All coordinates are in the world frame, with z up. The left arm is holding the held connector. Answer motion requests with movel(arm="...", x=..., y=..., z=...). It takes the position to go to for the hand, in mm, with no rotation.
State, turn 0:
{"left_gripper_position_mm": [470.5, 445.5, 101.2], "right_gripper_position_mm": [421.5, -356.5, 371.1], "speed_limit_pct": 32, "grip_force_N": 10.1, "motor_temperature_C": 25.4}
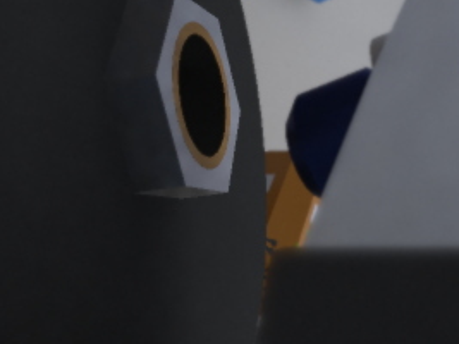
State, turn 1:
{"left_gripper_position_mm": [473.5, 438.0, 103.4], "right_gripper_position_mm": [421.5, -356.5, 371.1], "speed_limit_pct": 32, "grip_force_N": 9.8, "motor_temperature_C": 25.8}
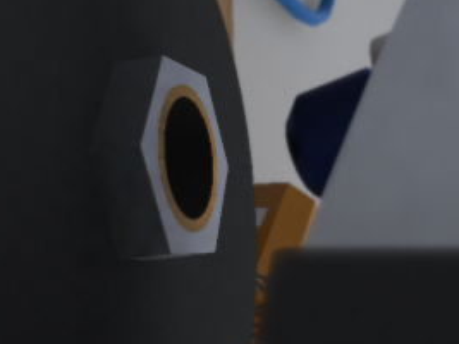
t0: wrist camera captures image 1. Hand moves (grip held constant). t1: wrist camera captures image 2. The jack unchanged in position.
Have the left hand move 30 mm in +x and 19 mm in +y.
movel(arm="left", x=503.5, y=457.0, z=103.4)
